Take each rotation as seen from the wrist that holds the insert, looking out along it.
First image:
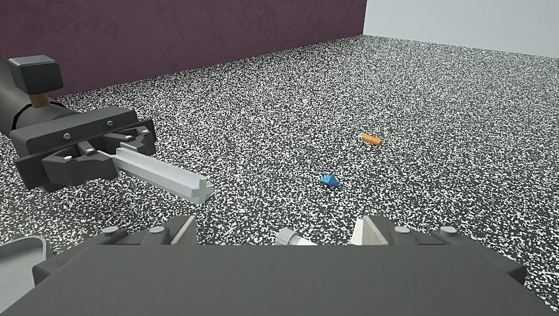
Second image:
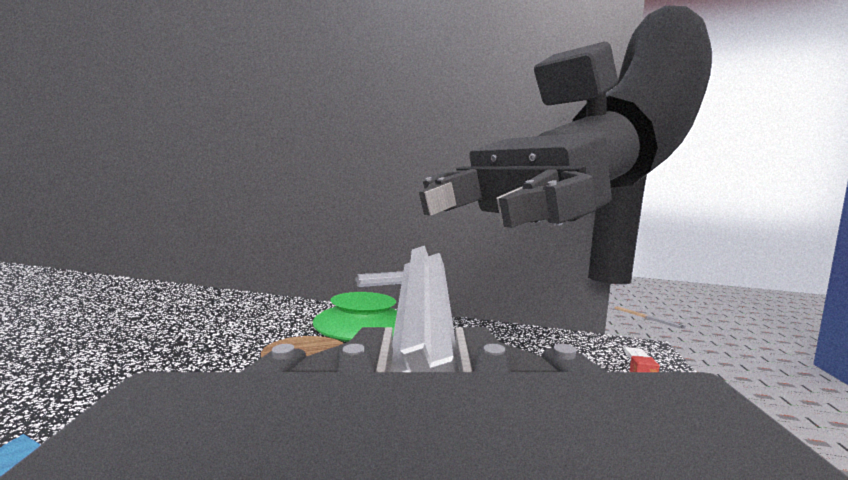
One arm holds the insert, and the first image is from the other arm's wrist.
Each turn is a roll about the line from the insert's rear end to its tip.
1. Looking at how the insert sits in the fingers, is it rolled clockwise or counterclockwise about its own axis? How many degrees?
Counterclockwise, 19 degrees
